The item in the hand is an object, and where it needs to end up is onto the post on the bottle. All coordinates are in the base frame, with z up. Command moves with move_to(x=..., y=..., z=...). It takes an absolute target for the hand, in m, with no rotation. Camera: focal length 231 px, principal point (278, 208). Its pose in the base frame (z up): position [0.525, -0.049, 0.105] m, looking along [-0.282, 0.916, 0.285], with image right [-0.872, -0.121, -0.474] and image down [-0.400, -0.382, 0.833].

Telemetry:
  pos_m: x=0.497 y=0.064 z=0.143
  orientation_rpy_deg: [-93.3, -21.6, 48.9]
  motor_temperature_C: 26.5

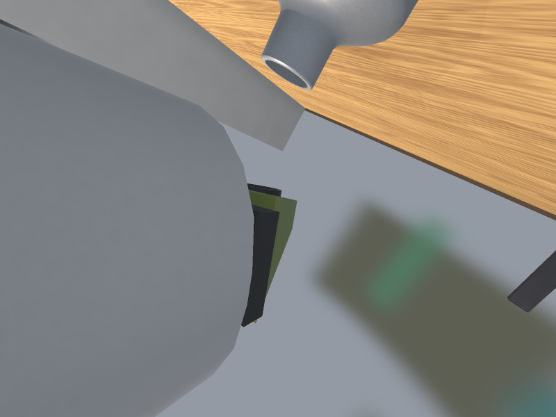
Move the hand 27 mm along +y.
move_to(x=0.497, y=0.091, z=0.143)
